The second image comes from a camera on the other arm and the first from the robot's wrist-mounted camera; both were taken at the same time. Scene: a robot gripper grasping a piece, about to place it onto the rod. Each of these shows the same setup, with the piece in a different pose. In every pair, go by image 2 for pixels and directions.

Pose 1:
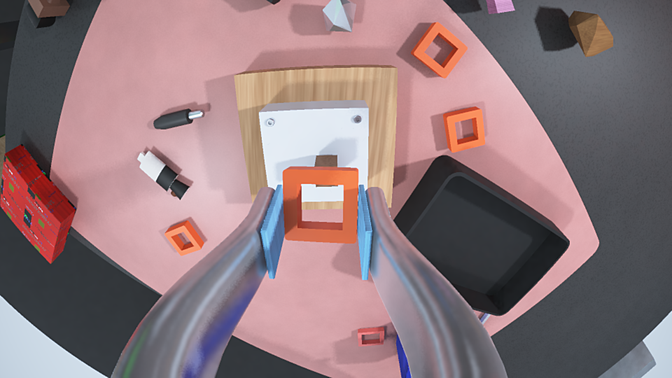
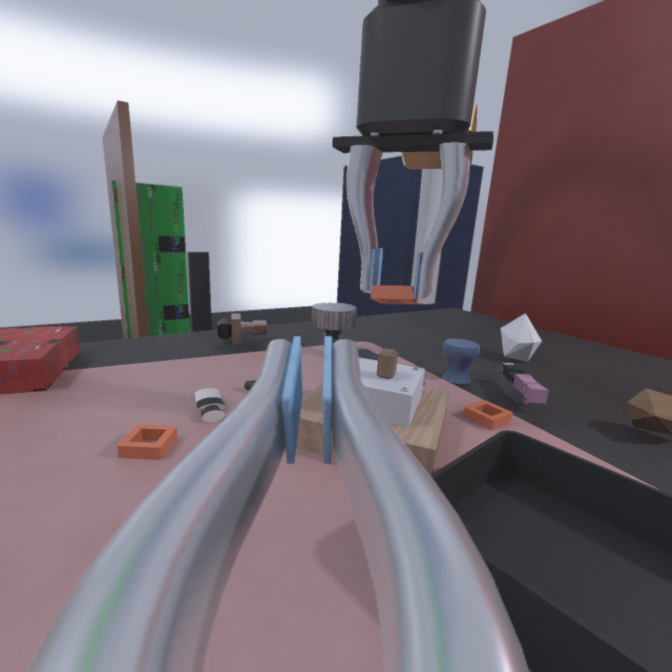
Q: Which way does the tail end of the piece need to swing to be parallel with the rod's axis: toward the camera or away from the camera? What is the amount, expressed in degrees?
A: toward, 16 degrees

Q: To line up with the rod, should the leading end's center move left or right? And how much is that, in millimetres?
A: left, 1.1 mm
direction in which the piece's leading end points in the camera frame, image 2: [-0.07, 1.00, 0.00]

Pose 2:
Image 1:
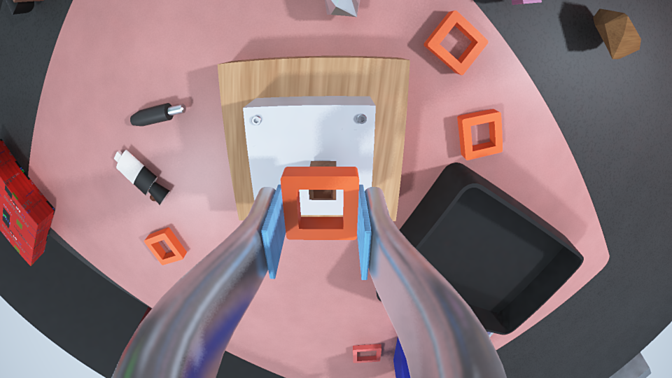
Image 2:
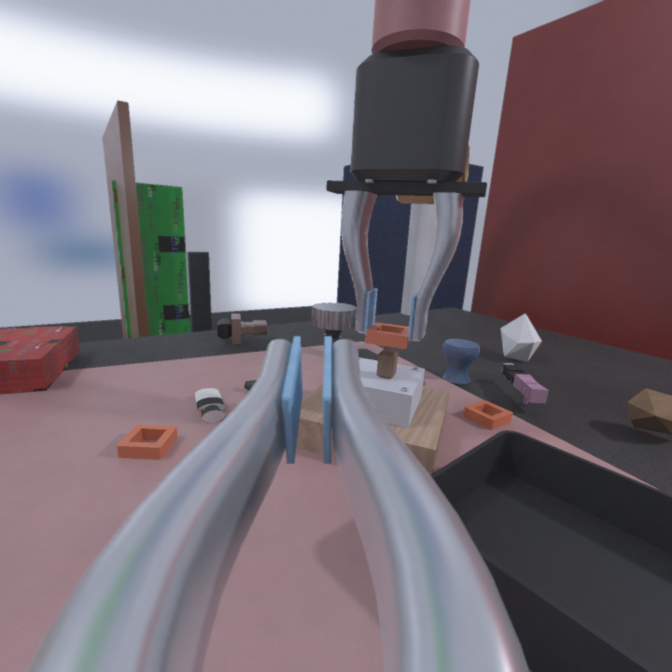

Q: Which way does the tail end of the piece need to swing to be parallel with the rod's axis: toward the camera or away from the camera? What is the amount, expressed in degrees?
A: 0 degrees

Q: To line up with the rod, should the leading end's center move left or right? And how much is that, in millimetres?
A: 0.0 mm
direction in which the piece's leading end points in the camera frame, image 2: [-0.05, 0.96, 0.28]

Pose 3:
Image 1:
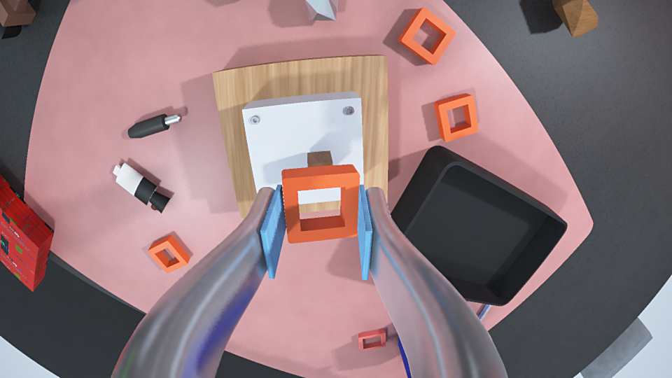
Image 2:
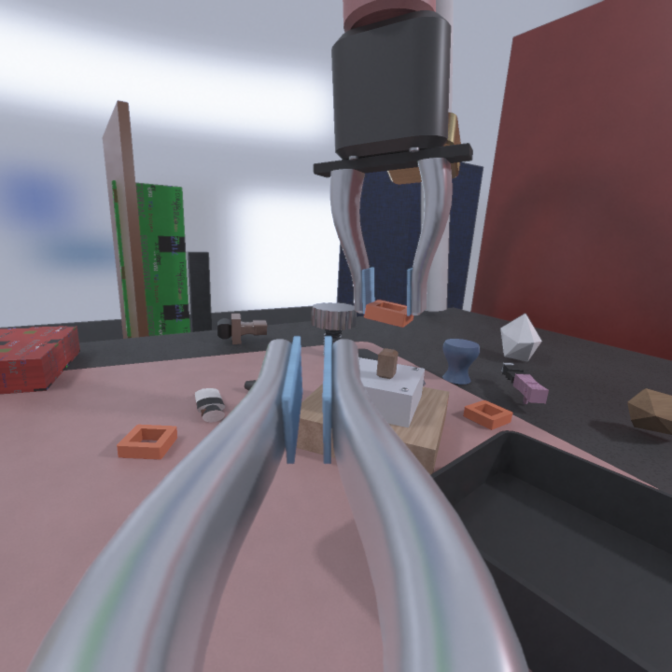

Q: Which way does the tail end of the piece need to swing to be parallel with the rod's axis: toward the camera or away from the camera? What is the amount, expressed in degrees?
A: away, 1 degree

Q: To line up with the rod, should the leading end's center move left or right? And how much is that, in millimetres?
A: right, 1.7 mm
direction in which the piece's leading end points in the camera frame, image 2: [-0.15, 0.94, 0.31]

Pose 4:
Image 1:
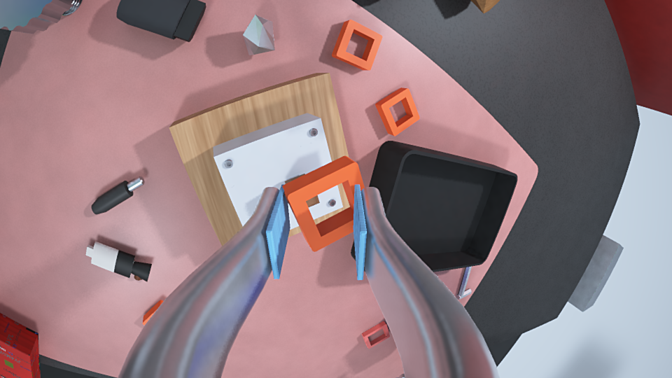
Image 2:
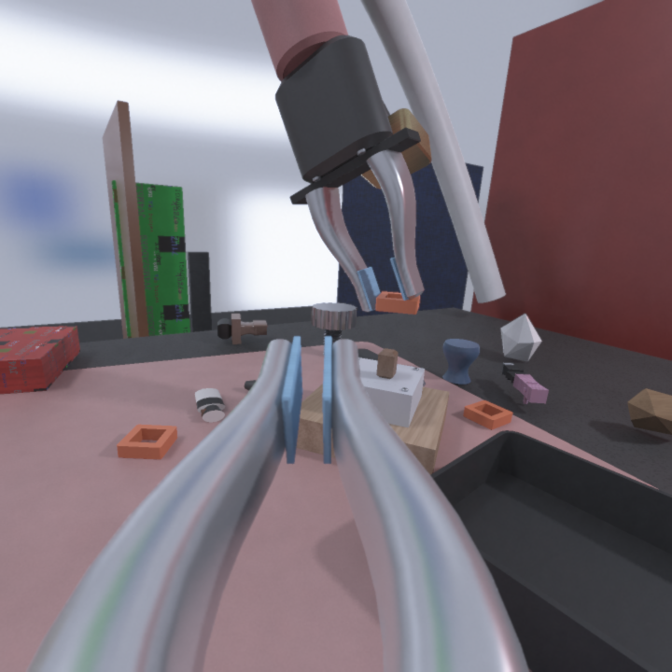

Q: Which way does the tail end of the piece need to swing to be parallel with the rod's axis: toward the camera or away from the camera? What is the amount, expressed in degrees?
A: away, 1 degree

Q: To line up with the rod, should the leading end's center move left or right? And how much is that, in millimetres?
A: left, 3.2 mm
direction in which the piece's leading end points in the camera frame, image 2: [-0.03, 0.95, 0.30]

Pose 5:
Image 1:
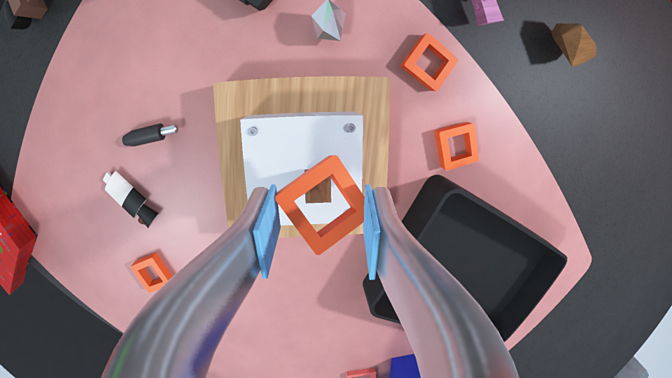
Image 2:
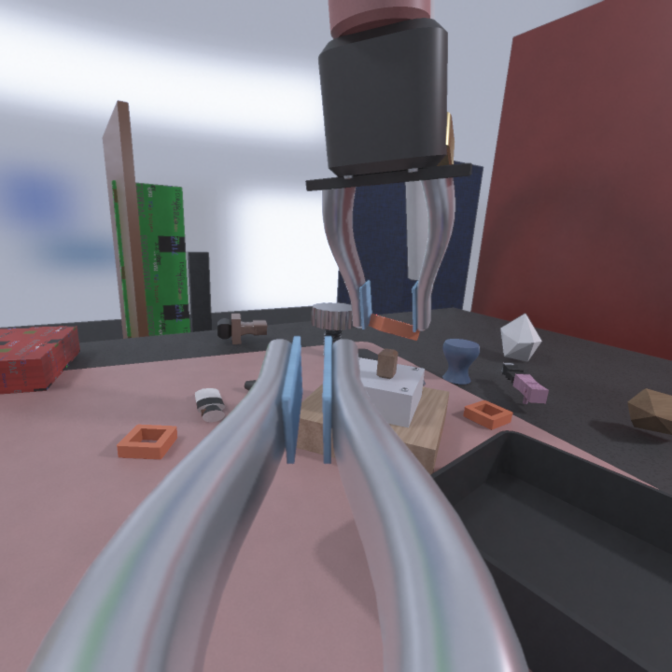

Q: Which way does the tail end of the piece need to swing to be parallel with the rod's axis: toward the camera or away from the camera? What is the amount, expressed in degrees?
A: toward, 11 degrees

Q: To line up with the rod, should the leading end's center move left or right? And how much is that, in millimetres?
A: left, 0.8 mm
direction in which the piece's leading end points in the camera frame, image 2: [-0.27, 0.96, 0.12]

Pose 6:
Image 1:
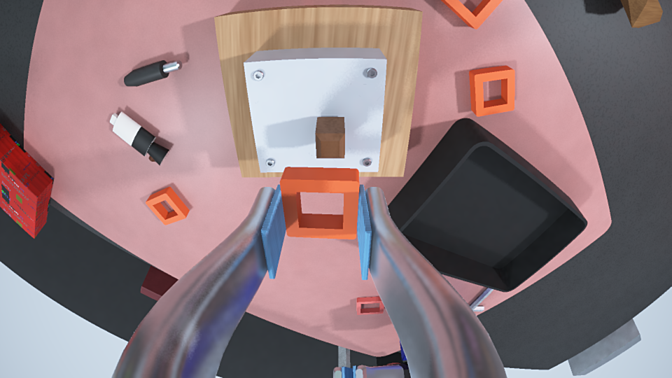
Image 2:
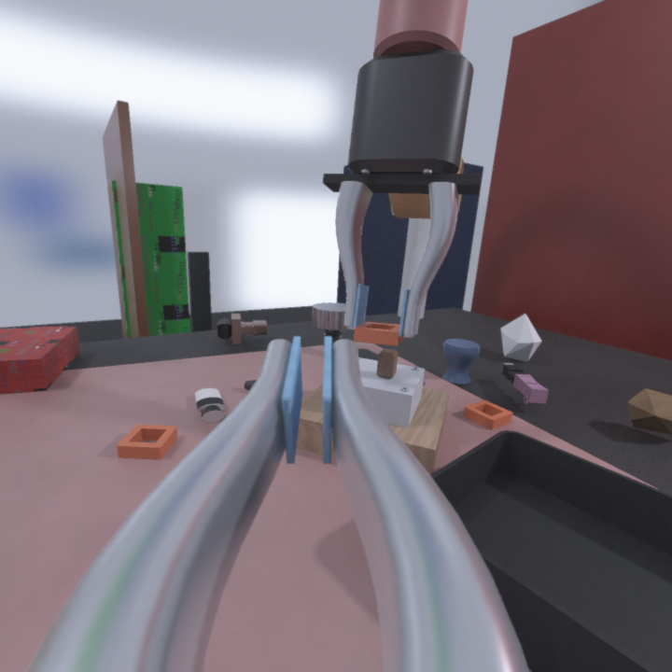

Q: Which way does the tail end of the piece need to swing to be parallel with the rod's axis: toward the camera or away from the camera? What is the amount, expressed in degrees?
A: toward, 4 degrees

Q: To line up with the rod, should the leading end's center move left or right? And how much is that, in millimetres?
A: right, 5.9 mm
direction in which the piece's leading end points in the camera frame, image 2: [-0.03, 0.98, 0.22]
